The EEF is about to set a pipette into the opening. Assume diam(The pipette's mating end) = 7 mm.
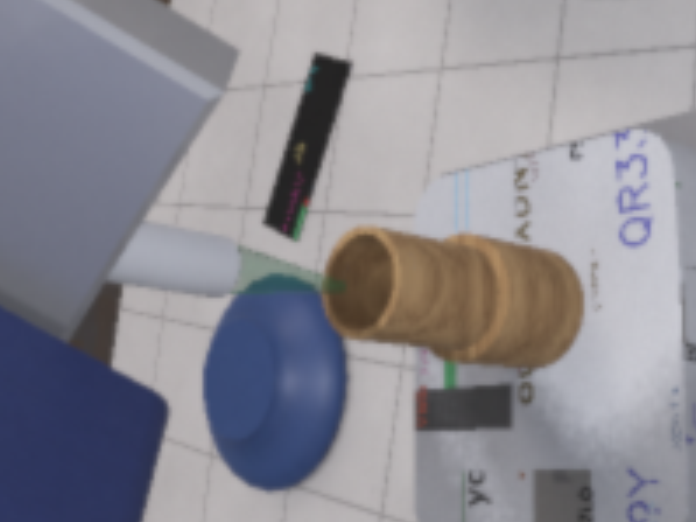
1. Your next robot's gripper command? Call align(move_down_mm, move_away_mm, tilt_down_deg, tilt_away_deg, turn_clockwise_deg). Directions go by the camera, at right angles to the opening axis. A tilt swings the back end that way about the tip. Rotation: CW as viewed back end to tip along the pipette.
align(-1.0, 1.1, 0, 0, 0)
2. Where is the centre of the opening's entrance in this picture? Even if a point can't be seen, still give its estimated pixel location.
(359, 282)
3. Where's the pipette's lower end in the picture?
(343, 286)
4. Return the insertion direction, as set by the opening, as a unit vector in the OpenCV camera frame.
[0.70, 0.21, 0.68]
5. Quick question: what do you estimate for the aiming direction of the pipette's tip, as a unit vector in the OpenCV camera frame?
[0.70, 0.21, 0.68]
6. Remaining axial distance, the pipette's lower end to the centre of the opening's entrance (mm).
4.0 mm
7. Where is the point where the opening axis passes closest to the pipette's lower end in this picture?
(339, 279)
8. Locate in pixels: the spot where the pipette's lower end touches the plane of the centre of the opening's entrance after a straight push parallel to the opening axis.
(363, 290)
